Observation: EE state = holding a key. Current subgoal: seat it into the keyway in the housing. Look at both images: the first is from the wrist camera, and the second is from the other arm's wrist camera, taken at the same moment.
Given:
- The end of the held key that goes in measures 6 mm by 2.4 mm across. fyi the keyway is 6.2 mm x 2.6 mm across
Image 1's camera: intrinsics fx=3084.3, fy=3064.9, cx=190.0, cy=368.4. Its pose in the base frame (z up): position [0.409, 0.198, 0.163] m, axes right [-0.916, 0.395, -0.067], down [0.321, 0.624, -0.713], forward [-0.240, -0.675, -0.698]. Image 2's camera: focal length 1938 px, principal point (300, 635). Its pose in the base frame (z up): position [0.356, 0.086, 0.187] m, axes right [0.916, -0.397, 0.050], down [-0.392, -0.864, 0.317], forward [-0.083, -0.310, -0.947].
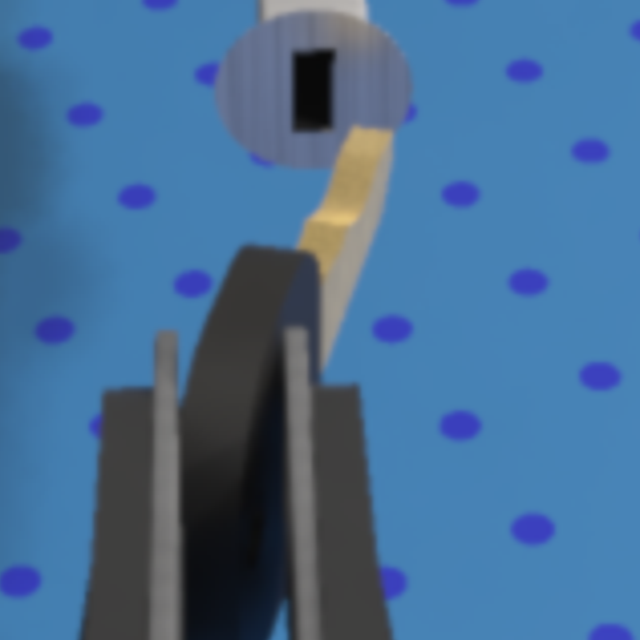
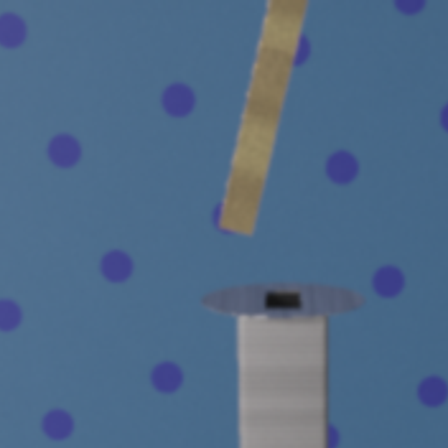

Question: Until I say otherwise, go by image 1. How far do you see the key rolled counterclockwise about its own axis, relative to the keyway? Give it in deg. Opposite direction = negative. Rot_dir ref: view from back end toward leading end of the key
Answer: 0
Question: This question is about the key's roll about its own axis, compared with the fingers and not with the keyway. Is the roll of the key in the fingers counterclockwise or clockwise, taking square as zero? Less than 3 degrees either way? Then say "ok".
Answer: ok
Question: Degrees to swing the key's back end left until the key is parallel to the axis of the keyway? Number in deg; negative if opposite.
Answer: -13
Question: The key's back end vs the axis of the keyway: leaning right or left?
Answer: left
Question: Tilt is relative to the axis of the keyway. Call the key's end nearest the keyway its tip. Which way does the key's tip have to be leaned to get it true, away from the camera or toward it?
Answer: Toward
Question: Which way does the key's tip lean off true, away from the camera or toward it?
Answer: Away
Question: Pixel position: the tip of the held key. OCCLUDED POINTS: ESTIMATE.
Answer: (372, 142)
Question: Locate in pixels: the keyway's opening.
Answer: (313, 90)
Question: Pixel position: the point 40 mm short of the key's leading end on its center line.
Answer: (216, 543)
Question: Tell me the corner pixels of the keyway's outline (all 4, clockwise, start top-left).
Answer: (291, 49), (335, 48), (334, 131), (292, 132)
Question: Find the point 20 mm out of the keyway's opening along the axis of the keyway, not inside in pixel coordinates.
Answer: (324, 299)
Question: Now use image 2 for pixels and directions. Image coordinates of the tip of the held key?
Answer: (235, 227)
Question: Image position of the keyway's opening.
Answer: (283, 300)
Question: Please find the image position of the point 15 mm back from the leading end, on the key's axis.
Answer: (283, 19)
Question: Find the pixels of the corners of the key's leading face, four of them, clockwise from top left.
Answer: (220, 220), (252, 228), (251, 235), (219, 227)
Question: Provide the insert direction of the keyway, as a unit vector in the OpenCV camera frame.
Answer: [0.01, 0.93, 0.37]
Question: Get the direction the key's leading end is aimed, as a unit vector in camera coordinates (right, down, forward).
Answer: [-0.23, 0.86, 0.46]
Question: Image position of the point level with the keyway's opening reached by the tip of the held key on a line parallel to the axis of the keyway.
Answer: (237, 300)
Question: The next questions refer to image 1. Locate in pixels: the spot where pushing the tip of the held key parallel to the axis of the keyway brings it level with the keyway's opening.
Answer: (368, 90)
